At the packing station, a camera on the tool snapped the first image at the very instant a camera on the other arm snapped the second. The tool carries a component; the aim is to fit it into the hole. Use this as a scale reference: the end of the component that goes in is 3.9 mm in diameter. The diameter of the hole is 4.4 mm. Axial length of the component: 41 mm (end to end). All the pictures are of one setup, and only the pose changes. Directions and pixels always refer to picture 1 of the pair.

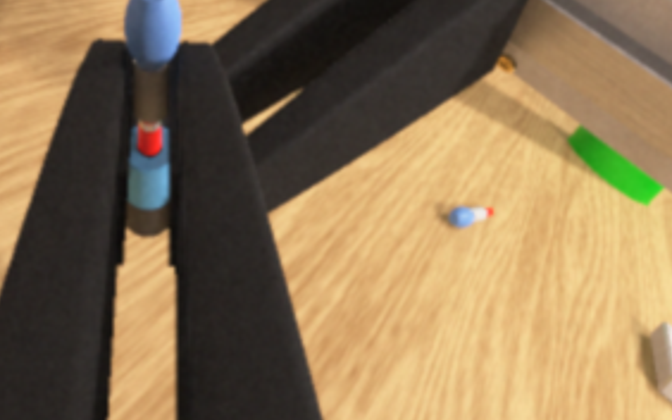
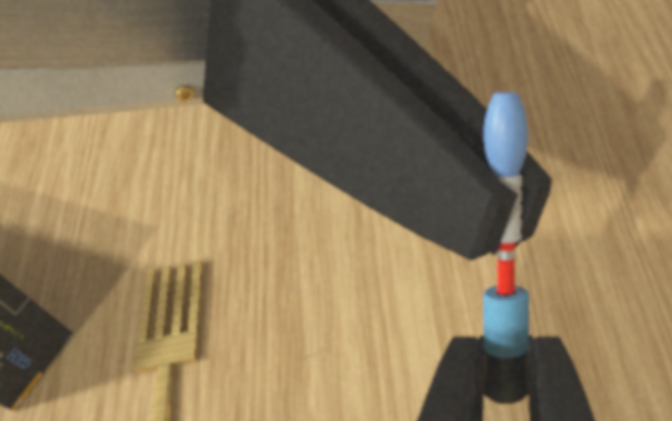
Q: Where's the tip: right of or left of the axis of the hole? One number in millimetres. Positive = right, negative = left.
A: 0.0
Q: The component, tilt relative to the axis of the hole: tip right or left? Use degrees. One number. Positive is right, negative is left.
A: 0
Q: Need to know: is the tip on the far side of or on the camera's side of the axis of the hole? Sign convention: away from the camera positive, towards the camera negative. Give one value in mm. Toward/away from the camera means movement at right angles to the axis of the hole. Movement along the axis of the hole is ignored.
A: 0.0
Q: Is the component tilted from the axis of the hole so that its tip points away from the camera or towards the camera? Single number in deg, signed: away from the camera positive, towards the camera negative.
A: 0
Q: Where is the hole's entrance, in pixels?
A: (149,146)

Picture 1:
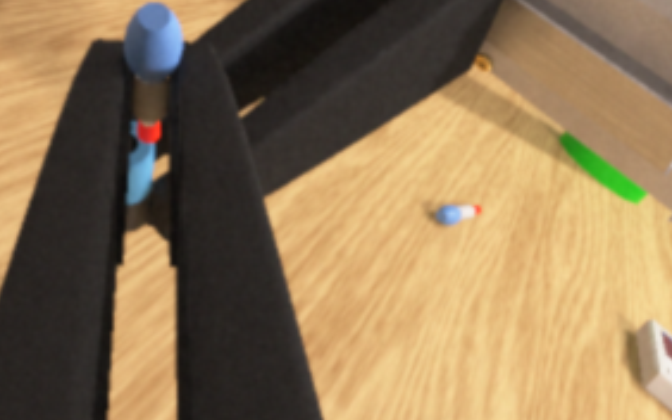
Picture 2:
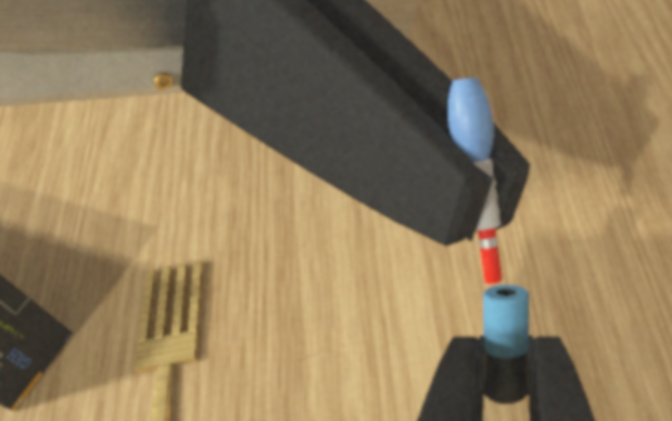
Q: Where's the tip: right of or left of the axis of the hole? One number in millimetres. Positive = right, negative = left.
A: +3.8
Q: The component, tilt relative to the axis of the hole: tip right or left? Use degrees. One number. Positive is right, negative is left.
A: 0
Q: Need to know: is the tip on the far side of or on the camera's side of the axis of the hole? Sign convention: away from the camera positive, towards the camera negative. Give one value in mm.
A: -0.2
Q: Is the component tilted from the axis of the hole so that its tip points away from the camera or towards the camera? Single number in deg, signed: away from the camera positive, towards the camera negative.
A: +10
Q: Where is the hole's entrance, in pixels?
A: (126,143)

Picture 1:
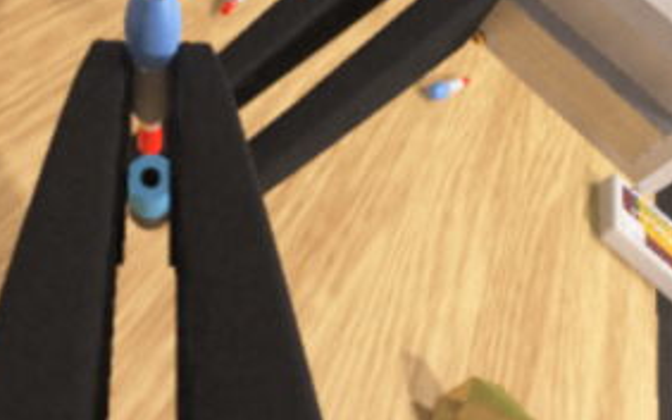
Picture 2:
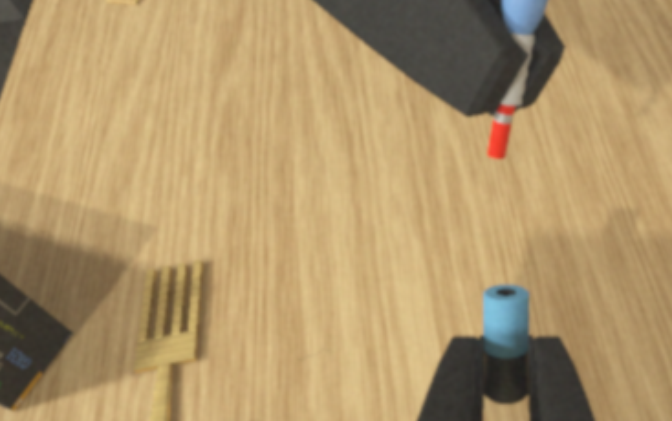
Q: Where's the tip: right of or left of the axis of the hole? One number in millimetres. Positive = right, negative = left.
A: -0.3
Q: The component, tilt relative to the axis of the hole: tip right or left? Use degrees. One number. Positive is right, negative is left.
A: 0
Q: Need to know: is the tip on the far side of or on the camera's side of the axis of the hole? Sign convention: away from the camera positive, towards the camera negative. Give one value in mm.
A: -2.8
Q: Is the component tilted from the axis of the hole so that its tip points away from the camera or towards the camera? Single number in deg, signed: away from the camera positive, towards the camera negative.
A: -14
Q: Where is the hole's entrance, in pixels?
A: (150,177)

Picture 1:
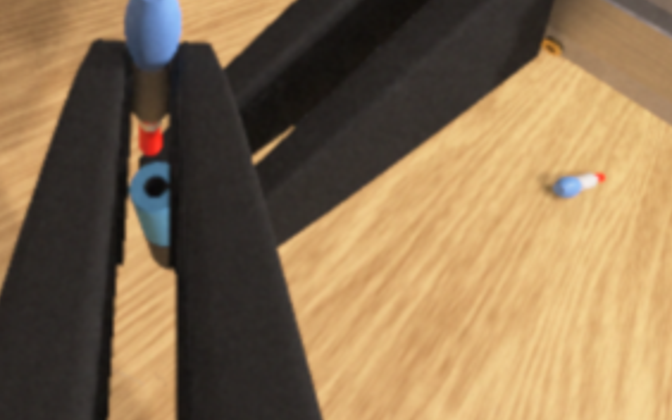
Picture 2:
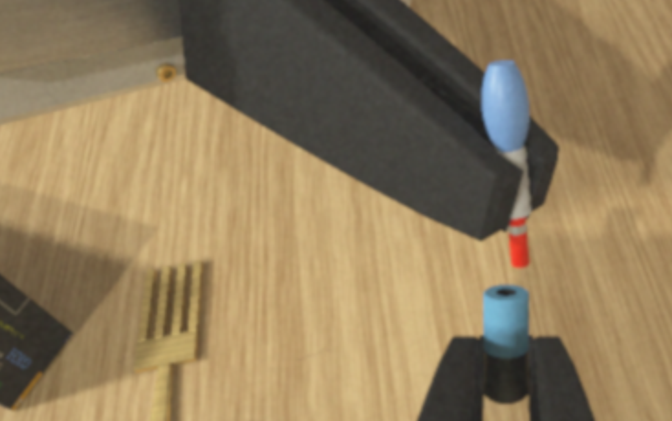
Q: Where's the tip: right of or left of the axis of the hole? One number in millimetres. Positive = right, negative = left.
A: +1.1
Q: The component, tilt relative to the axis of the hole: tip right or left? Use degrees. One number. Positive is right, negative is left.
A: -10
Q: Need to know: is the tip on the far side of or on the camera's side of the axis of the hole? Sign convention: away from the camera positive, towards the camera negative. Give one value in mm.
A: +3.7
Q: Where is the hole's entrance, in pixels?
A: (155,186)
